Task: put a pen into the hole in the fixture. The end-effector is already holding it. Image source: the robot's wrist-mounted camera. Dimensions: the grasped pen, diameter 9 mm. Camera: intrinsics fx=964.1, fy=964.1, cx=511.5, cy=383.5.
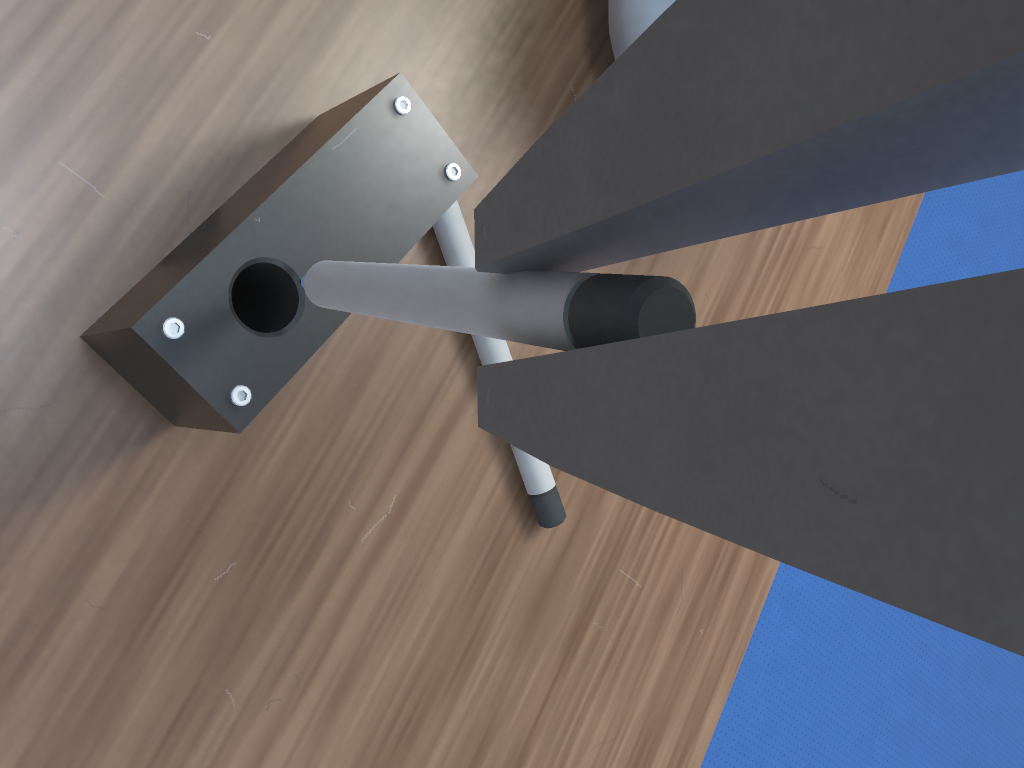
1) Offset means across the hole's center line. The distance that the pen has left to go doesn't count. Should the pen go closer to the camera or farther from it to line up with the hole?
Closer

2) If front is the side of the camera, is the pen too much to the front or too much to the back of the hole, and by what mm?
Too much to the back, 4.2 mm.

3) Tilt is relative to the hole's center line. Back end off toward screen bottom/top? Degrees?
Toward screen bottom, 5°

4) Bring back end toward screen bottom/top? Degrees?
Toward screen top, 5°

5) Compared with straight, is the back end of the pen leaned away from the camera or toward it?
Toward the camera

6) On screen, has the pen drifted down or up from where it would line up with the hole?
Up
